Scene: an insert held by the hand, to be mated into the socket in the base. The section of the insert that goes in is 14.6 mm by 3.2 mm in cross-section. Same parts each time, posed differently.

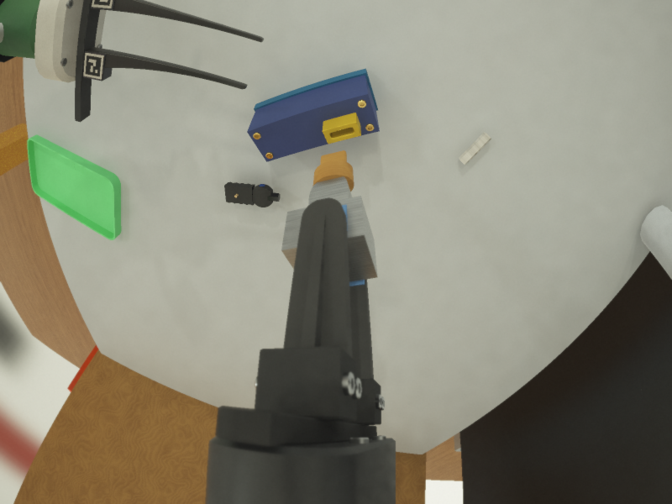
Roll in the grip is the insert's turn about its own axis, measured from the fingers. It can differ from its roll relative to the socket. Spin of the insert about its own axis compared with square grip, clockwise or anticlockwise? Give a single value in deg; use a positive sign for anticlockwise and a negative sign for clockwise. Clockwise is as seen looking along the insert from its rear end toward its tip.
0

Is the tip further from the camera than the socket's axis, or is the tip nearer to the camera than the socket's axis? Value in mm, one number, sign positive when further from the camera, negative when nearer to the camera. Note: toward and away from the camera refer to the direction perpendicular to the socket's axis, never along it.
-4.9

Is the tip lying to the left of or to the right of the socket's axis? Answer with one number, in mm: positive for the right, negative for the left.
-4.6

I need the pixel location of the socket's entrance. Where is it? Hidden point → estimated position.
(341, 133)

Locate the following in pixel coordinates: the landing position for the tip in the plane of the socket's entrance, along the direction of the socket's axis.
(334, 127)

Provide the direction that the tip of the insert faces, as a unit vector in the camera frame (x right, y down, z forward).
[0.01, -0.78, 0.63]

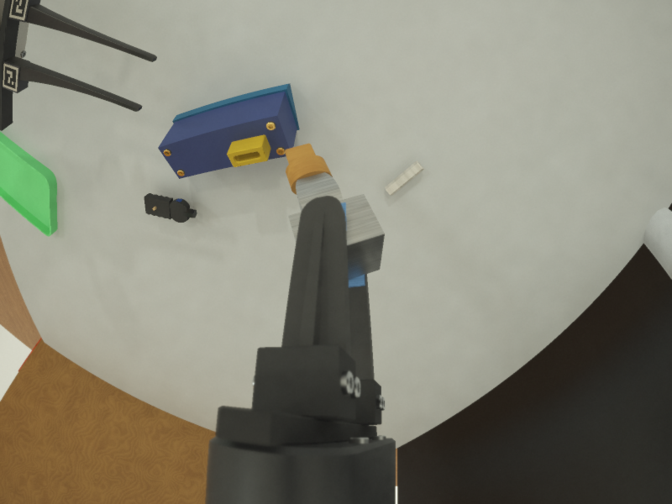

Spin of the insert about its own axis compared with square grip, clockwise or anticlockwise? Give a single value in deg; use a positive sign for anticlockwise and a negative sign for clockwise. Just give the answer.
-12

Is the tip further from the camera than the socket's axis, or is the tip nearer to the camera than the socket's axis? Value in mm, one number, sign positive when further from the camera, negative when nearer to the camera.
-20.0

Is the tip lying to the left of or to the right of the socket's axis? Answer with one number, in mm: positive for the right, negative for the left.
26.5

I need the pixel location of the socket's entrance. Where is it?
(247, 157)

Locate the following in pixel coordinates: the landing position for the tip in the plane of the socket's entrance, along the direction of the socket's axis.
(298, 142)

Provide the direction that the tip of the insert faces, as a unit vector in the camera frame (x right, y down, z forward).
[-0.31, -0.80, 0.52]

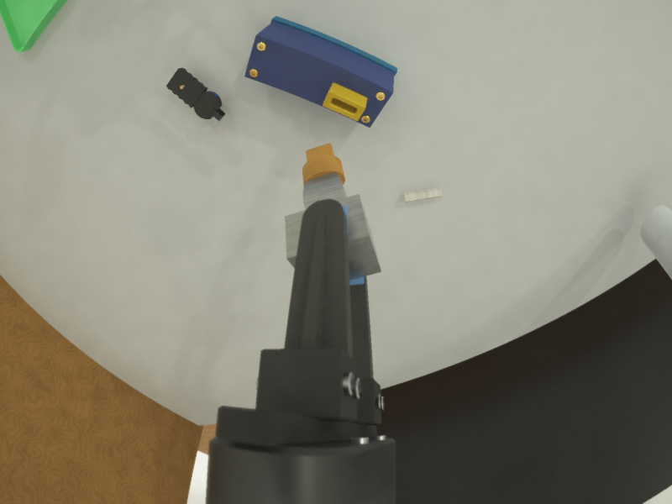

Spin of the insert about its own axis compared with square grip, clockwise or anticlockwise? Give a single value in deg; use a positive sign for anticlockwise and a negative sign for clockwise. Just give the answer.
0

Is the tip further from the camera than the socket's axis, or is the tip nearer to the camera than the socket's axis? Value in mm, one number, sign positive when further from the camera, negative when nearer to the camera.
15.5

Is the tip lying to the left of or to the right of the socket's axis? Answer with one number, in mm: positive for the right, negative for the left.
-6.1

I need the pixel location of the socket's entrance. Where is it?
(343, 106)

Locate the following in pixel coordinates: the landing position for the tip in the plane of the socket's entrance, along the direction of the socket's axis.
(327, 123)

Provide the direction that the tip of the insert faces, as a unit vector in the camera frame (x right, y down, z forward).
[-0.13, -0.81, 0.57]

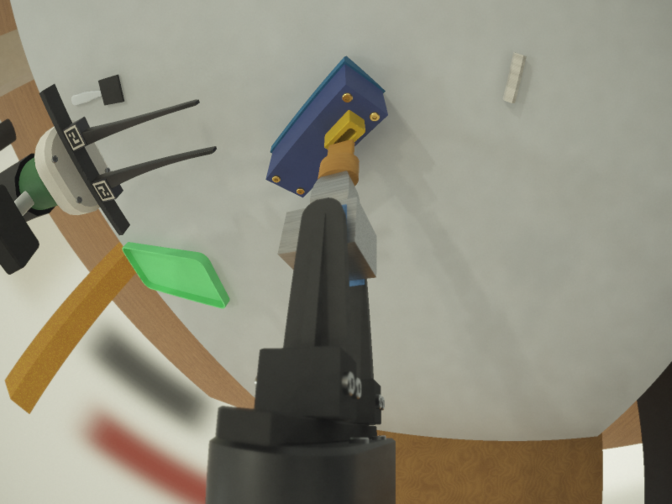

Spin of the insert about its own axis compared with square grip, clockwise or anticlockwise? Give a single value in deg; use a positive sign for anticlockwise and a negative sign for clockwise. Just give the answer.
6

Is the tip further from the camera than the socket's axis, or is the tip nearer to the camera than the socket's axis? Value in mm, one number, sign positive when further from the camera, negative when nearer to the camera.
1.7

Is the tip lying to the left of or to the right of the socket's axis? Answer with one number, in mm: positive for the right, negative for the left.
-1.5

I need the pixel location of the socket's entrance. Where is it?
(344, 139)

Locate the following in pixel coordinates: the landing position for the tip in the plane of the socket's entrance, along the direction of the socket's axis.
(341, 142)

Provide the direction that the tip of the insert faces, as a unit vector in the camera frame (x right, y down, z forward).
[0.08, -0.84, 0.53]

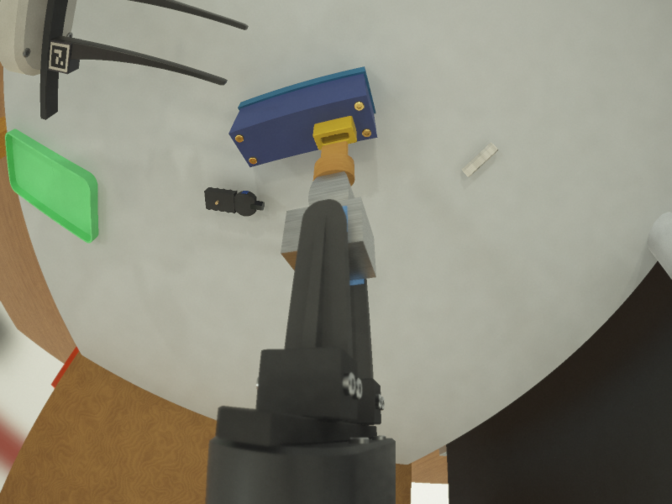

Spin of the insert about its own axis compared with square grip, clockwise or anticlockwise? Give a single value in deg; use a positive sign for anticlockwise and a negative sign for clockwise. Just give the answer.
0

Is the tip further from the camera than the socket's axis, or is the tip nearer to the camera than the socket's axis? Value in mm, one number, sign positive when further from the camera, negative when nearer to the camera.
0.0

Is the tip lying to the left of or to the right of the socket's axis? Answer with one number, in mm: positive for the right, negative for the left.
0.0

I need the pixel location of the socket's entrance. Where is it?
(335, 138)

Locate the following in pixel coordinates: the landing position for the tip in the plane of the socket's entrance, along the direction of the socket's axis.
(335, 138)

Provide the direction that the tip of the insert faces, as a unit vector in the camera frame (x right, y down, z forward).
[0.02, -0.84, 0.55]

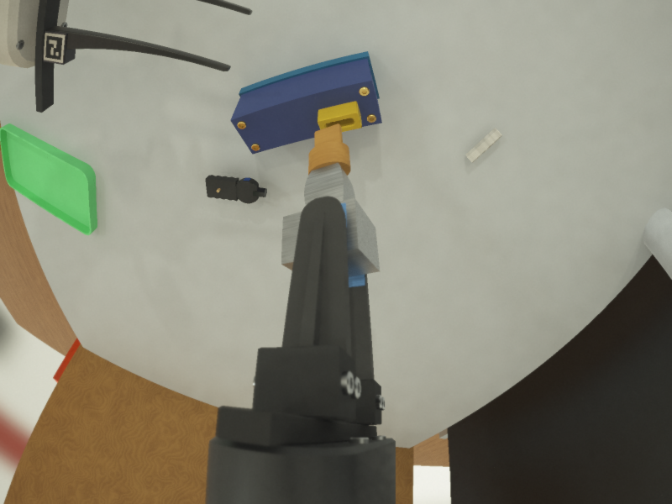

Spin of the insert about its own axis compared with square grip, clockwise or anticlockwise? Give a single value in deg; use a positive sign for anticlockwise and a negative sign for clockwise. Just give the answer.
7

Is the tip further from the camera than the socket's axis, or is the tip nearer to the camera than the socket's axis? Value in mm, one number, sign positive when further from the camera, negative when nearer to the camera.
-4.3

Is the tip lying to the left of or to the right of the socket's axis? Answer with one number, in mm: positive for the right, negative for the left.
-6.4

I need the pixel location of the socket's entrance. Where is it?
(339, 124)

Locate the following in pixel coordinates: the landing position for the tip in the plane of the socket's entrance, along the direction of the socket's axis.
(328, 118)

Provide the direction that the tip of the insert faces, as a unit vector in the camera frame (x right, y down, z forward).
[-0.04, -0.92, 0.39]

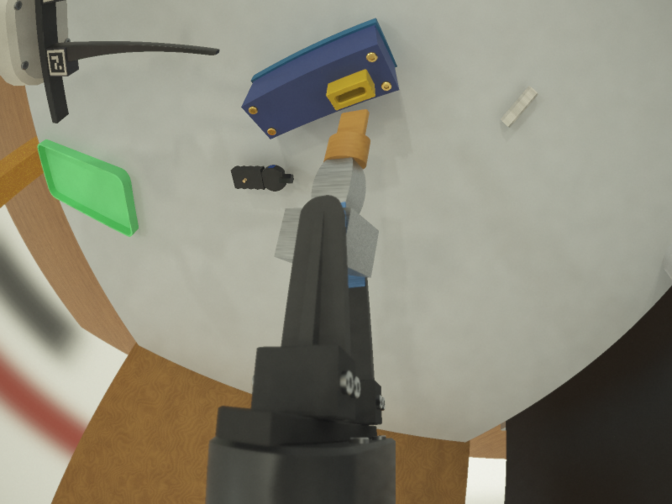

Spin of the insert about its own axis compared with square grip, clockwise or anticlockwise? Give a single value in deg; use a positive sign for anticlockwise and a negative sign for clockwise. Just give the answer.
8

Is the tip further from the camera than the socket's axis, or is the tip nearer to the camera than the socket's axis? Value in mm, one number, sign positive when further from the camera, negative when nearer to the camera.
2.0

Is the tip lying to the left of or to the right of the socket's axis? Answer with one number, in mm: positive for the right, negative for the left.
2.5

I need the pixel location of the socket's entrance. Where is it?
(350, 95)

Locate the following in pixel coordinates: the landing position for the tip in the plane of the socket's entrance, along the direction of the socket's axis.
(355, 98)

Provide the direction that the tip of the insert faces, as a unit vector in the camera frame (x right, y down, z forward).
[0.19, -0.97, 0.18]

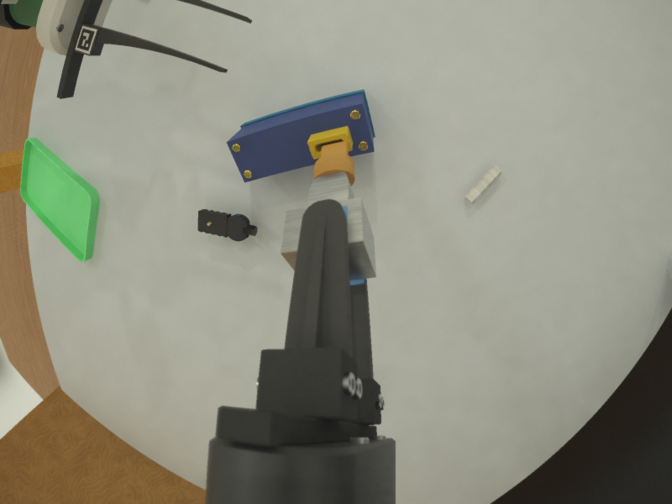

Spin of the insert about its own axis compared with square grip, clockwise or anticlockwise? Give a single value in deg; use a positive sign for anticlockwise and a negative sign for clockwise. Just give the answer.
0

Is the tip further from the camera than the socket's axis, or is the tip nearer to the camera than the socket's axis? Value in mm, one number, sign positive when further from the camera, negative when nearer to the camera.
-1.5

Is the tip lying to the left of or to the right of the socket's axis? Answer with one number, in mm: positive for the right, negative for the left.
2.6

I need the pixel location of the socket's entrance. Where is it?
(329, 146)

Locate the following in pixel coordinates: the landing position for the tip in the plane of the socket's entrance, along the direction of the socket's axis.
(334, 144)

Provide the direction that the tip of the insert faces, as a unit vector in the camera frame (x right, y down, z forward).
[0.02, -0.84, 0.55]
